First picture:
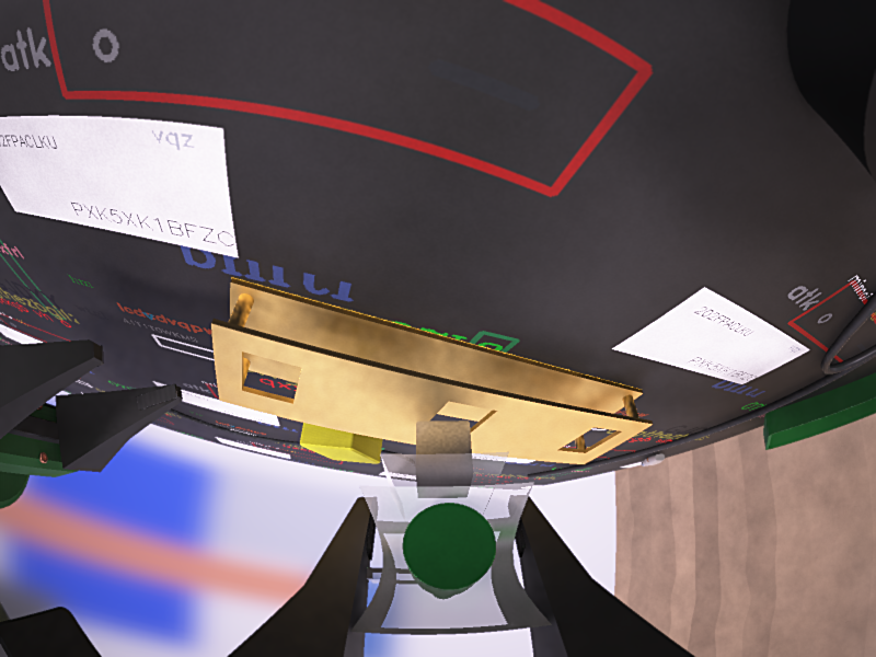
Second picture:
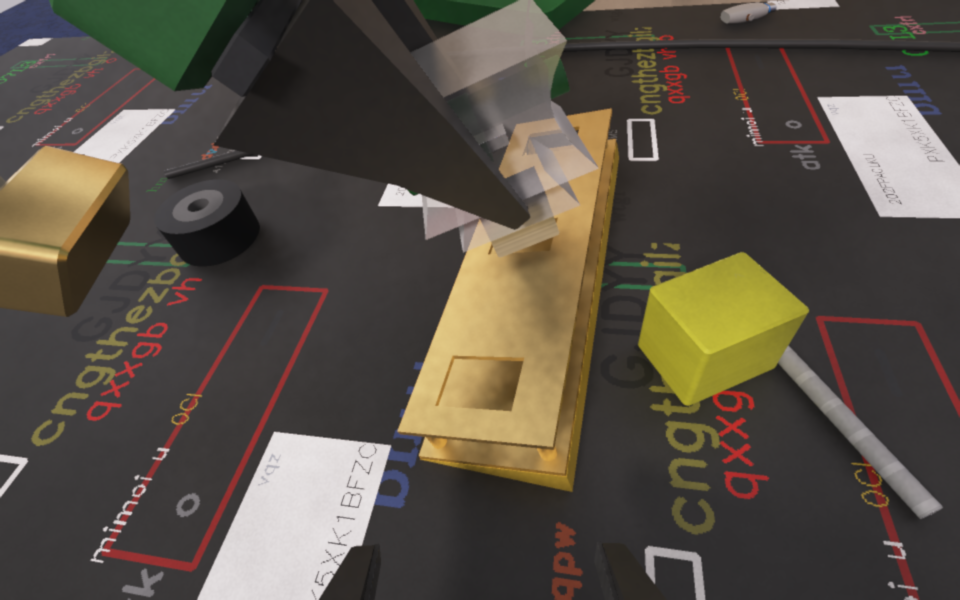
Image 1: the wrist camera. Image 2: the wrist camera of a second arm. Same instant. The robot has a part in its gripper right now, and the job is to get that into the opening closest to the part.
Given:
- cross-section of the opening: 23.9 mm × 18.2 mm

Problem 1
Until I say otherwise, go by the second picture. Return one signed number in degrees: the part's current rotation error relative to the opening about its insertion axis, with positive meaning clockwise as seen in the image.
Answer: -23
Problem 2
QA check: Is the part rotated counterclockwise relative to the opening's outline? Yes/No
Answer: Yes
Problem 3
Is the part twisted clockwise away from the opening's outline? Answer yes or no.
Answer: No
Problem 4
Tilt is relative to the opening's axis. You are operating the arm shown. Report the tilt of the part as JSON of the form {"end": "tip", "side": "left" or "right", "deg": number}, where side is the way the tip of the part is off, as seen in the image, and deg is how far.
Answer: {"end": "tip", "side": "right", "deg": 3}
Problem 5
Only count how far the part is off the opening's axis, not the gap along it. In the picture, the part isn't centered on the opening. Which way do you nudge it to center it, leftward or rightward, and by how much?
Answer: Leftward, 0.9 mm
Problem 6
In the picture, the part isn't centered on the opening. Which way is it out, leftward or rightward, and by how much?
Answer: Rightward, 0.9 mm
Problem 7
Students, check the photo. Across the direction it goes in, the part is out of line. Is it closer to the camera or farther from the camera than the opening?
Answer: Closer
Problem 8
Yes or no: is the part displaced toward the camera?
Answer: Yes
